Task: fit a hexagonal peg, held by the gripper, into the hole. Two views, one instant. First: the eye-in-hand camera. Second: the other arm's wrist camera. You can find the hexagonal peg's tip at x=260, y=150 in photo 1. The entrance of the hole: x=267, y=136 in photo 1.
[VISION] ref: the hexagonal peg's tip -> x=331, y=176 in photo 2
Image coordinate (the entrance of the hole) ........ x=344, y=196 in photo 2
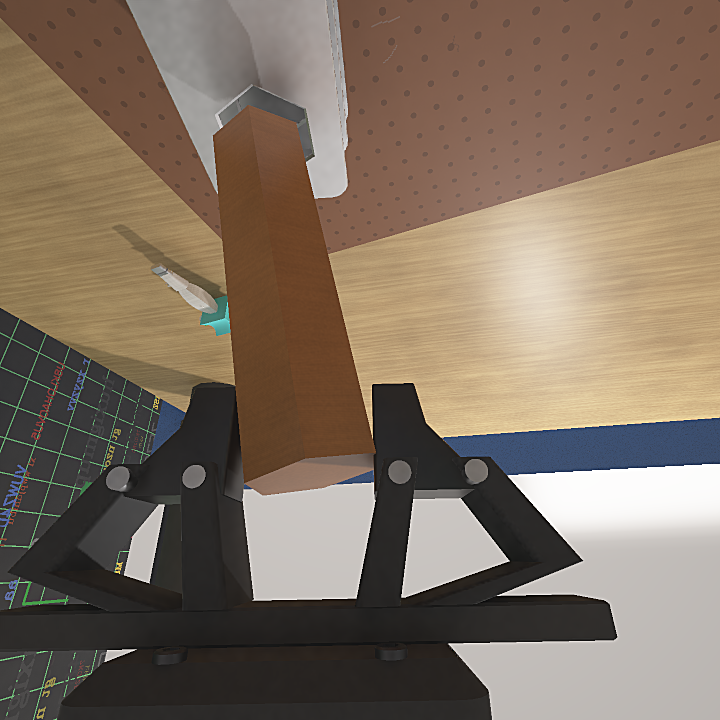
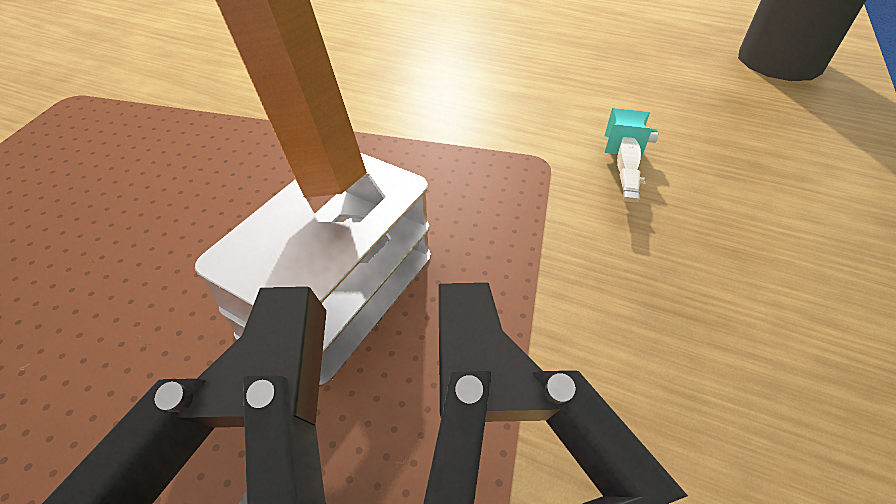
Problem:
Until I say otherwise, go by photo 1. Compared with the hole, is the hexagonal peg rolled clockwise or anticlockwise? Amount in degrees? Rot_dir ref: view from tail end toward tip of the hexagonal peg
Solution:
2.5° clockwise
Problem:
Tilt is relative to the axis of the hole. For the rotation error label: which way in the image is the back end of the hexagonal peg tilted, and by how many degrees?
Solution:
Right, 11.2°
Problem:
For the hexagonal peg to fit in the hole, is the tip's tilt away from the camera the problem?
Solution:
Yes
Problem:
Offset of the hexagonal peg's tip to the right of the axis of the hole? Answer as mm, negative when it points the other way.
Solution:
-2
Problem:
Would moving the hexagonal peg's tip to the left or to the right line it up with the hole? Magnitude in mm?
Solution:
2 mm right
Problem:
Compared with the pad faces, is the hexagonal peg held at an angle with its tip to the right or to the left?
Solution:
left
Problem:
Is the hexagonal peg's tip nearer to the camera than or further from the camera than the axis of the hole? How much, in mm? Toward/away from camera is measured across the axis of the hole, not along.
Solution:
5 mm nearer
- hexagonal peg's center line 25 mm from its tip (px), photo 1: x=269, y=201
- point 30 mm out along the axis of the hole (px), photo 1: x=259, y=193
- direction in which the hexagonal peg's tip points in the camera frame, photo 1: [-0.22, -0.87, 0.45]
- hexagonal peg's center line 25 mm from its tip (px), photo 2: x=310, y=122
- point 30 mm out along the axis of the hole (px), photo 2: x=332, y=140
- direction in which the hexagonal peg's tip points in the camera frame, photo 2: [0.17, 0.74, 0.65]
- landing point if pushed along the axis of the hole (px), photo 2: x=336, y=202
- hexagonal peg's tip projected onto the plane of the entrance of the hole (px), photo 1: x=264, y=124
